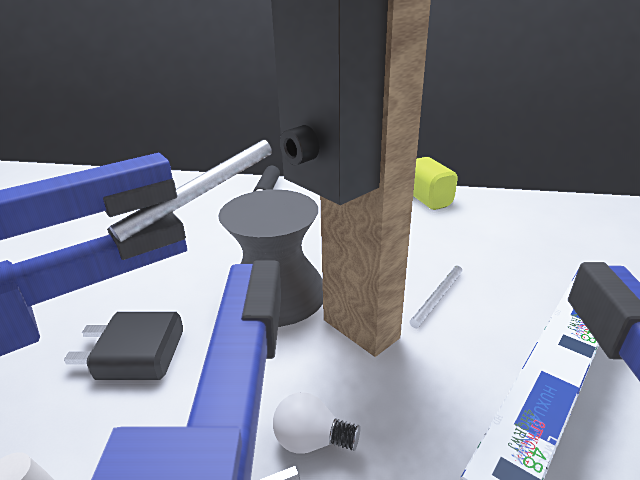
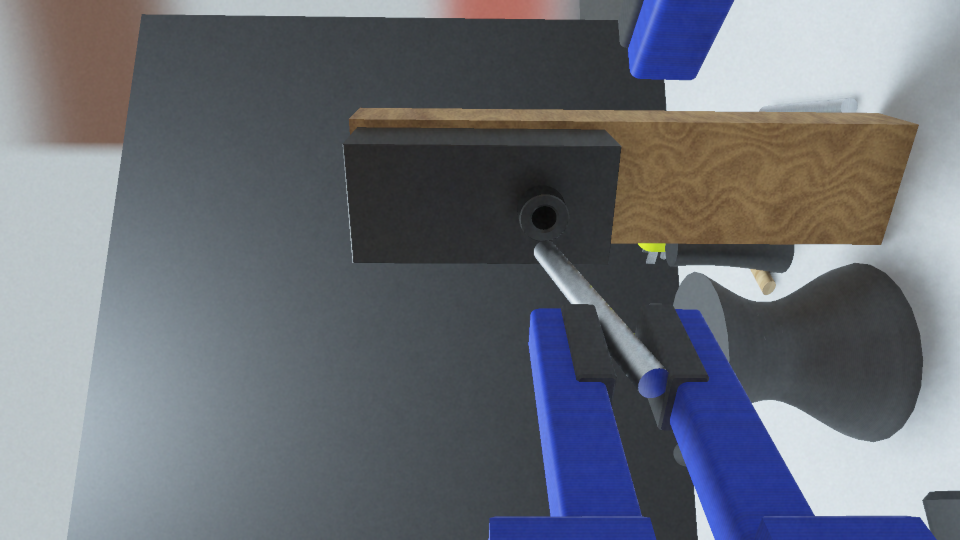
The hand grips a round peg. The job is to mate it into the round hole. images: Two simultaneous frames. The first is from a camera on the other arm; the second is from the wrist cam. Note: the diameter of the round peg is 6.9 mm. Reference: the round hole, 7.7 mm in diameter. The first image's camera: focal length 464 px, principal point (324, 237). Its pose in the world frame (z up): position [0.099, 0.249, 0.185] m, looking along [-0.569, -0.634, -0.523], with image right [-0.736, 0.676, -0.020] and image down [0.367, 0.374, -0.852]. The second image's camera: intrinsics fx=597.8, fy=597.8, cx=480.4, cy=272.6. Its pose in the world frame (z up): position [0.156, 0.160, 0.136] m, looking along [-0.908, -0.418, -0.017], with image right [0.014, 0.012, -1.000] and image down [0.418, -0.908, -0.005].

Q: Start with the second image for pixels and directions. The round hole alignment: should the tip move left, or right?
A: Right

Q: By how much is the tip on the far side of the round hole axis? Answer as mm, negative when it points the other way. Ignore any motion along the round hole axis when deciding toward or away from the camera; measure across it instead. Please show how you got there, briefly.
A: The second image: tip at (544, 250), round hole at (544, 218)
The first image: tip at (266, 147), round hole at (290, 148)
Let g be the gap along the axis, d the offset away from the second image's camera, and s the offset to the right in the second image
s ≈ -2.7 mm
In the second image it looks 9.2 mm out along the axis: 0.35 g + 0.94 d + 0.02 s = 9.2
In the first image it looks 9.6 mm out along the axis: 0.82 g + 0.57 d + 0.06 s = 9.6
Solving: g = 6.8 mm, d = 7.3 mm
So: 7.3

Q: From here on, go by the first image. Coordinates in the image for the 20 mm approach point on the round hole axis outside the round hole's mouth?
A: (251, 161)

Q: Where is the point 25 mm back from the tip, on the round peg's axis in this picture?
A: (219, 174)

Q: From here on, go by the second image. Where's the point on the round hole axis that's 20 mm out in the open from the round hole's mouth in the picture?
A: (552, 243)

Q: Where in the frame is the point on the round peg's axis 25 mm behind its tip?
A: (573, 285)

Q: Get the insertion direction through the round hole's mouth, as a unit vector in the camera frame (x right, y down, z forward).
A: [-0.01, -0.42, 0.91]

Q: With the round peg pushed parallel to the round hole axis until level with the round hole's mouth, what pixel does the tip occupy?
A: (542, 242)

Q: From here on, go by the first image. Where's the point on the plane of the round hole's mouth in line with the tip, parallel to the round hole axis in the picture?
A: (279, 143)
